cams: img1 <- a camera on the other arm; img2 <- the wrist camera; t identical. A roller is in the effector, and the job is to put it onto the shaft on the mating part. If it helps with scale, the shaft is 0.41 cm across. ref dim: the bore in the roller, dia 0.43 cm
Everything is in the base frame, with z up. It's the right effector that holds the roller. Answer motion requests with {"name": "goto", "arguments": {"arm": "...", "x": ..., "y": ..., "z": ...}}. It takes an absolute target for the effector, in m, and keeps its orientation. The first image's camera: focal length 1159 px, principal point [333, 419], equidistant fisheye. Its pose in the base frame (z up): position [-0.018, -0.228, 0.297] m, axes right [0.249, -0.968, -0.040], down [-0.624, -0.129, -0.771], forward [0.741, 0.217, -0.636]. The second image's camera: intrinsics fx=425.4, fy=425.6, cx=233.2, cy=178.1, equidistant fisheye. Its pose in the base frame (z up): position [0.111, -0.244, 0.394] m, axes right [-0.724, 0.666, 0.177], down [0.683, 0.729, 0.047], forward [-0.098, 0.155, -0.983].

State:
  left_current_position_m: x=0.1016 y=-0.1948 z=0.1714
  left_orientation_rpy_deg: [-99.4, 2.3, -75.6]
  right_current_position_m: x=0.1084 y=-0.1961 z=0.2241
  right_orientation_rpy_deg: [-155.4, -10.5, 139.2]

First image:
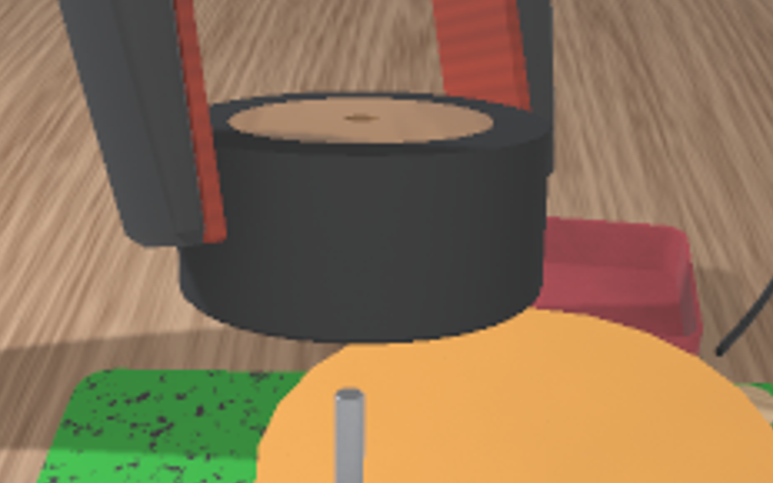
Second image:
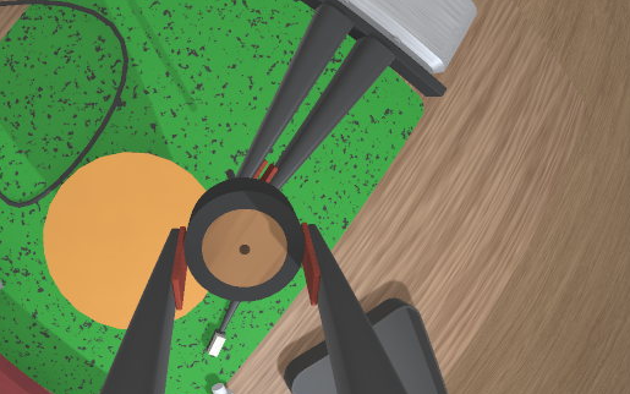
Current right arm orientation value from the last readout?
[-155.4, -10.5, 139.2]

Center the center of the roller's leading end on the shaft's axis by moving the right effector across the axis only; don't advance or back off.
{"name": "goto", "arguments": {"arm": "right", "x": 0.1049, "y": -0.1956, "z": 0.2246}}
